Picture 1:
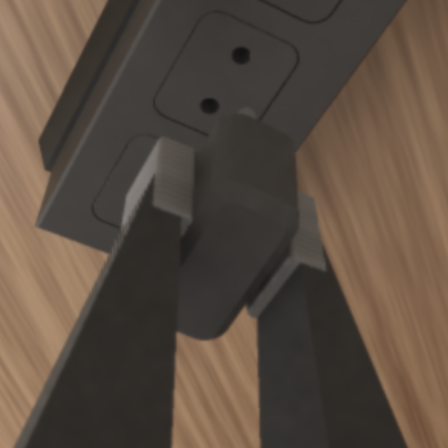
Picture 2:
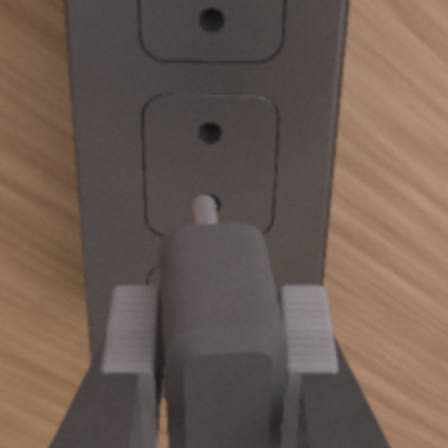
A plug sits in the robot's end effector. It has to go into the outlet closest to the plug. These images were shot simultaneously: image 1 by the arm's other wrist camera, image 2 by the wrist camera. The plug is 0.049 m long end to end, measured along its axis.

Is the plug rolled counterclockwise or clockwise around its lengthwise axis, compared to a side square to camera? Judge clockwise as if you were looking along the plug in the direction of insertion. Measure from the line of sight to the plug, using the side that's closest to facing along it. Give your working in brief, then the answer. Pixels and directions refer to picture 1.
Across its tip, its midline runs from [221, 139] to [236, 146]
Square to the camera, that would run from [220, 142] to [237, 144]
So it's rolled about 23° clockwise
Final answer: Clockwise

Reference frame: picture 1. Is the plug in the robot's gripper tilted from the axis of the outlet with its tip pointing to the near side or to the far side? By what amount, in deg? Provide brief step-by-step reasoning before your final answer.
If it were straight, the plug would be seen about 37° from end-on
It's seen about 31° from end-on
Its tail end leans 37 - 31 = 6° to the near side, so its tip points to the far side
Final answer: 6 degrees to the far side

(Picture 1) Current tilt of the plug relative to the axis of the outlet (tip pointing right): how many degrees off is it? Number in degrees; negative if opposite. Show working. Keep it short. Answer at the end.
Tip at [228, 143]
30 mm back along its center line: [222, 214]
If it were straight, that would be at [229, 225]
The difference has a component of 7.4 px left
At about 4.6 px/mm, that's 7.4 / 4.6 = 1.6 mm
Its tail end leans asin(1.6 / 30) = 3° that way, so its tip points right
Final answer: 3
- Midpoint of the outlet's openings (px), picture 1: [225, 81]
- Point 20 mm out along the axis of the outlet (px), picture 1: [225, 121]
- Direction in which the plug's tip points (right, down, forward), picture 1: [0.06, -0.45, 0.89]
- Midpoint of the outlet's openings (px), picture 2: [209, 169]
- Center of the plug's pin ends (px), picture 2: [203, 240]
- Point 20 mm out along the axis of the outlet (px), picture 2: [209, 217]
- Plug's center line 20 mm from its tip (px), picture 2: [212, 306]
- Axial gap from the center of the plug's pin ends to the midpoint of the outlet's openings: 28.7 mm
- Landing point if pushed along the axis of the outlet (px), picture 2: [205, 169]
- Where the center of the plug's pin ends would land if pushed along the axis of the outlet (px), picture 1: [228, 82]
